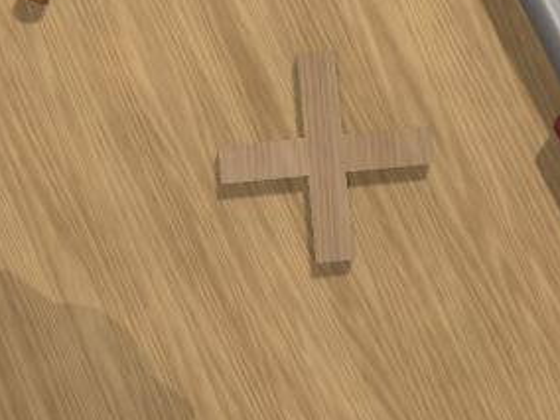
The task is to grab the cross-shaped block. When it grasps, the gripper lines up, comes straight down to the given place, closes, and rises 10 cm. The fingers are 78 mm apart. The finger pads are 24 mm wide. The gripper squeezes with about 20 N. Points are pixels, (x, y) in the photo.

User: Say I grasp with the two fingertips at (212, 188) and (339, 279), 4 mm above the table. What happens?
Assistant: A finger hits the cross-shaped block on the way in.
